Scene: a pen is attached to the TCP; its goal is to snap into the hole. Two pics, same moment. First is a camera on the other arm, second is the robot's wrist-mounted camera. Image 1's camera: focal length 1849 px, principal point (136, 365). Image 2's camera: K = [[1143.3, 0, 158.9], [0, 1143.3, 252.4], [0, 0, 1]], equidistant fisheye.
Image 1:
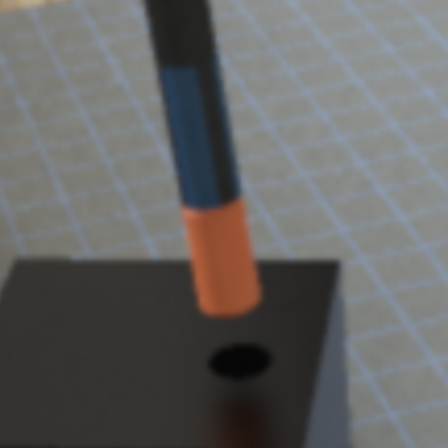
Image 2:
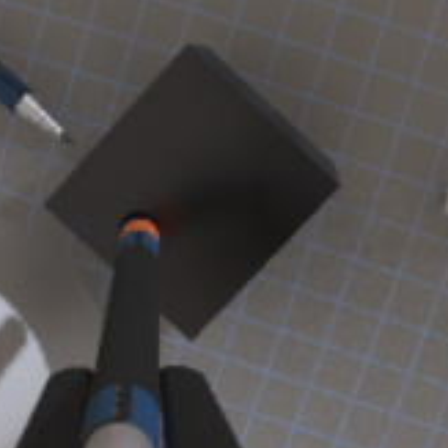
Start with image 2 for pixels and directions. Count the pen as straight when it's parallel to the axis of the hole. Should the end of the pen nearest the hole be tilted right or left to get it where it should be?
right
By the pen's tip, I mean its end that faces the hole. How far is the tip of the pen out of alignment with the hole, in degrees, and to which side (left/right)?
8 degrees, left
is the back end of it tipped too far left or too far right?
right
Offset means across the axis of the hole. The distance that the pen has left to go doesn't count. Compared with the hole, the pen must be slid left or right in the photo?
Left
